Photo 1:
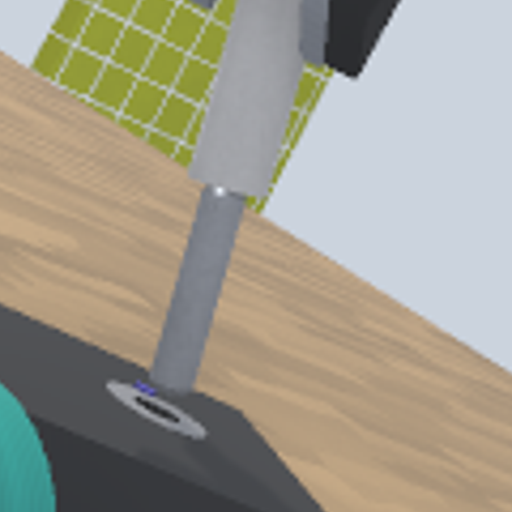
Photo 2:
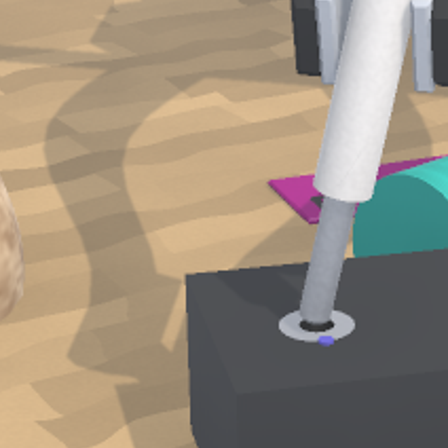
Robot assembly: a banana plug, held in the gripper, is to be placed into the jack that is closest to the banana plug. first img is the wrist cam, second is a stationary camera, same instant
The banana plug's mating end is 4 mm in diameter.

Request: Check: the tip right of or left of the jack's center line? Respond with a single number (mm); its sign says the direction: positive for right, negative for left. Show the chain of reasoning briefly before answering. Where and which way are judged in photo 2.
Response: Tip at (313, 319), jack at (316, 324)
Gap along the axis ≈ 1.6 mm
Pushed straight in, it lands at (313, 330)
Its miss has a component of 3.1 px left
Scale that way ≈ 7.95 px/mm
Offset = 3.1 / 7.95 = 0.4 mm
Final answer: -0.4
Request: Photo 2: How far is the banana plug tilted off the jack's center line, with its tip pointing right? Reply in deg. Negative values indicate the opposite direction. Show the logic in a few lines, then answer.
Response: Tip at (313, 319)
30 mm back along its center line: (363, 98)
If it were straight, that would be at (311, 92)
The difference has a component of 51.2 px right
At about 8.39 px/mm, that's 51.2 / 8.39 = 6.1 mm
Its tail end leans asin(6.1 / 30) = 12° that way, so its tip points left
Final answer: -12
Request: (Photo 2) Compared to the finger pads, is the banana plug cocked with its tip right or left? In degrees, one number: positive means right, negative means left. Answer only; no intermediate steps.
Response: -12
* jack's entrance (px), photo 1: (156, 410)
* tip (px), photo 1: (168, 390)
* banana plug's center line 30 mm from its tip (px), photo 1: (264, 54)
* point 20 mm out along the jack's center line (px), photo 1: (265, 197)
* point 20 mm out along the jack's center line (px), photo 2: (315, 177)
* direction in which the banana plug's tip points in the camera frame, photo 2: [-0.23, 0.89, 0.40]
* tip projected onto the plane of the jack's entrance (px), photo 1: (160, 407)
